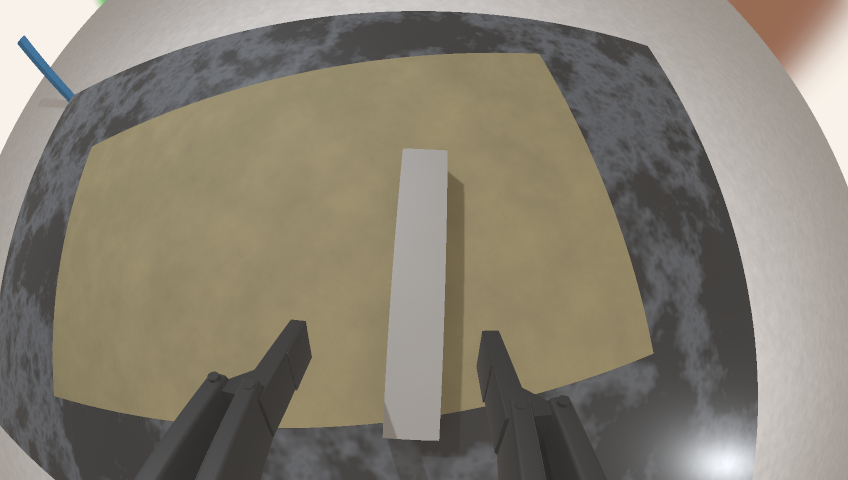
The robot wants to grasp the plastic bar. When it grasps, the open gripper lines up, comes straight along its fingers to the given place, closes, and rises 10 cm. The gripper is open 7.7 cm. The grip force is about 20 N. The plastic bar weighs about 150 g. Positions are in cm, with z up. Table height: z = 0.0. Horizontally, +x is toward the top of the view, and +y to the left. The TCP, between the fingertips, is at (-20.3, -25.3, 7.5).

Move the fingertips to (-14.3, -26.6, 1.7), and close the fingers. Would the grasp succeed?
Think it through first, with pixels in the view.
Open fingertips: (362, 255) and (479, 260)
Their height above the table: 1.7 cm
Way in: clear.
The fingers overlap it by 2.0 cm from their tips.
Width at the pads: 3.2 cm
Once gripped, the pads press on it head-on.
Weight: about 150 g
Center of mass: (418, 284)
The pads can hold that.
Answer: Yes
